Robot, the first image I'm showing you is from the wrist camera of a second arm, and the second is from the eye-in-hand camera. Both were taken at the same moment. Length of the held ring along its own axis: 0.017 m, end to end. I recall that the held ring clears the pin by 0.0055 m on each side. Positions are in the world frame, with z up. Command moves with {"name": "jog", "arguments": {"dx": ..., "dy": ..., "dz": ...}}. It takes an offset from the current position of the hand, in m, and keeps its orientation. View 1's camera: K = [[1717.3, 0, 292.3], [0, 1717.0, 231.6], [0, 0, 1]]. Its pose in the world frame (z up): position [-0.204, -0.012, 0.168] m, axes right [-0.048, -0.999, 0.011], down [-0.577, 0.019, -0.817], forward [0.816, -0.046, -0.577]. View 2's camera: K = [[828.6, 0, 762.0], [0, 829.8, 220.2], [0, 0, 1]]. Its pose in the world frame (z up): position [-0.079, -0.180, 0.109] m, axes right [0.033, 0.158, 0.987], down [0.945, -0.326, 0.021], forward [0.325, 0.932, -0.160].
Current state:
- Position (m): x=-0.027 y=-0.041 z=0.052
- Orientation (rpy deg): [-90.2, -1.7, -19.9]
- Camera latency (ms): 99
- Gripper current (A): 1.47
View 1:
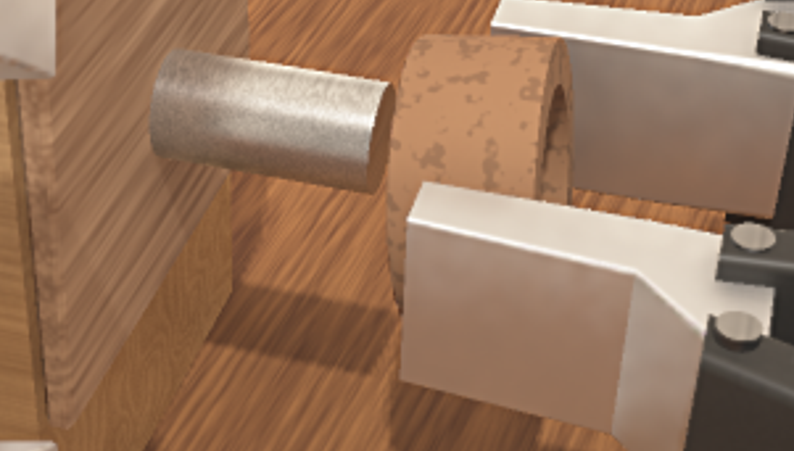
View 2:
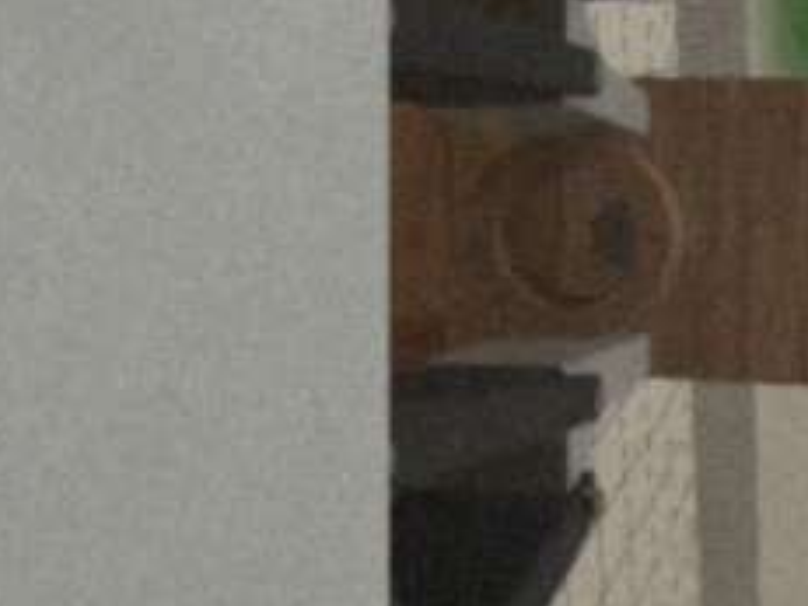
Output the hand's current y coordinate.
-0.041
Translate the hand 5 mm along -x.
{"name": "jog", "arguments": {"dx": -0.005, "dy": 0.000, "dz": 0.000}}
